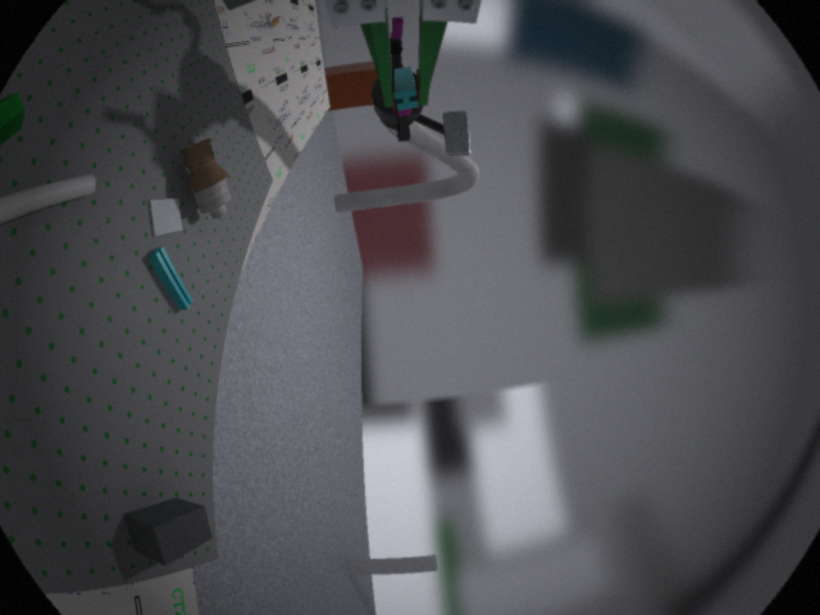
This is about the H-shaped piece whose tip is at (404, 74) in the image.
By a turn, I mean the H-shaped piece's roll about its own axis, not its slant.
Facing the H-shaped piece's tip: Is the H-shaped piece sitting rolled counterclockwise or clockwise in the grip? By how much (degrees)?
10° clockwise
